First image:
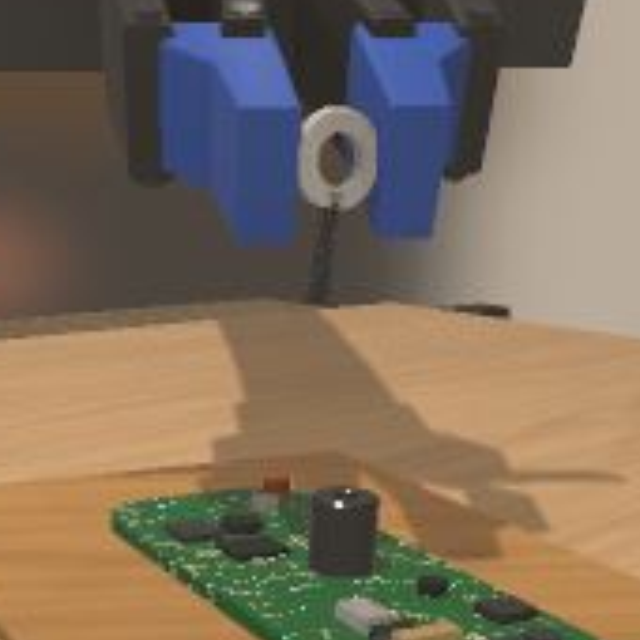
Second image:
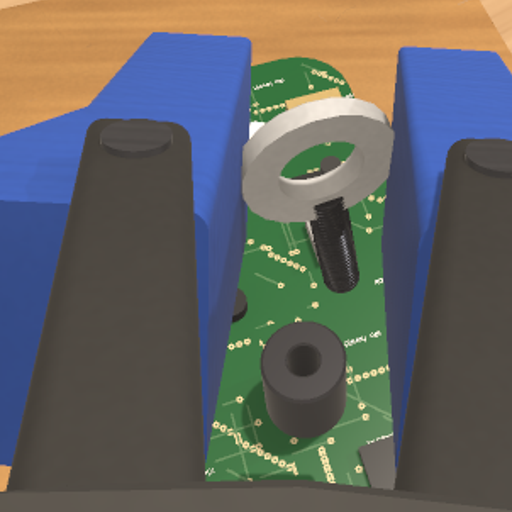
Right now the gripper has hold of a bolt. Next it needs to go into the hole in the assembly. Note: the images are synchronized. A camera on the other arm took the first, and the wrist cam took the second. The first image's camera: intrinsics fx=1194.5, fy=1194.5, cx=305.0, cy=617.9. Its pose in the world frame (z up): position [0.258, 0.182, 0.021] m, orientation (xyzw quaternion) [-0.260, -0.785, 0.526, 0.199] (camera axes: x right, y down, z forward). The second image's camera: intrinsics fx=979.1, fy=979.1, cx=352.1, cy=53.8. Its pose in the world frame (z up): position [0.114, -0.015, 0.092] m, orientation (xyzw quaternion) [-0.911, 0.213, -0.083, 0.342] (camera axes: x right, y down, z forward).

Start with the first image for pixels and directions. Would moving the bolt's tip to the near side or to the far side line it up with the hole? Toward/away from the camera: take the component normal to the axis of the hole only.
near side
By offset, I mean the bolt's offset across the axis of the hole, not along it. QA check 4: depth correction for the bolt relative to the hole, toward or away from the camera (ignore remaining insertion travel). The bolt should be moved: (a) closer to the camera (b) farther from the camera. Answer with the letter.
a
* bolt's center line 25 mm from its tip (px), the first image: (339, 134)
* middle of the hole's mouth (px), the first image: (345, 494)
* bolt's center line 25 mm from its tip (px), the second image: (313, 138)
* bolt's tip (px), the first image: (317, 302)
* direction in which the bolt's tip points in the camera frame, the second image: [0.09, 0.66, 0.75]
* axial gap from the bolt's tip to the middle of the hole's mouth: 30.5 mm
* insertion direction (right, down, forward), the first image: [-0.04, 0.93, 0.37]
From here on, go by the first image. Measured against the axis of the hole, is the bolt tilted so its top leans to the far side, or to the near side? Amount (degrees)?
far side, 1.1 deg
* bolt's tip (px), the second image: (341, 277)
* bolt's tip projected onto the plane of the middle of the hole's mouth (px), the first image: (309, 488)
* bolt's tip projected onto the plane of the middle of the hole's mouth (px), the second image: (342, 391)
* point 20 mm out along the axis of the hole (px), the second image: (298, 287)
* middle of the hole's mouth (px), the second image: (303, 359)
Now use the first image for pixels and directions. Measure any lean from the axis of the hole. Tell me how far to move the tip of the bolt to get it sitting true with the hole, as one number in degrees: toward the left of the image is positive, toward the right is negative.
-5.4°
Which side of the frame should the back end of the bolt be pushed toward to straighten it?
Left
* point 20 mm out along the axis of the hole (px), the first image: (351, 373)
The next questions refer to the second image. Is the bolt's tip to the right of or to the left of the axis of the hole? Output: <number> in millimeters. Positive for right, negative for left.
4.9
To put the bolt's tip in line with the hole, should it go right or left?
left
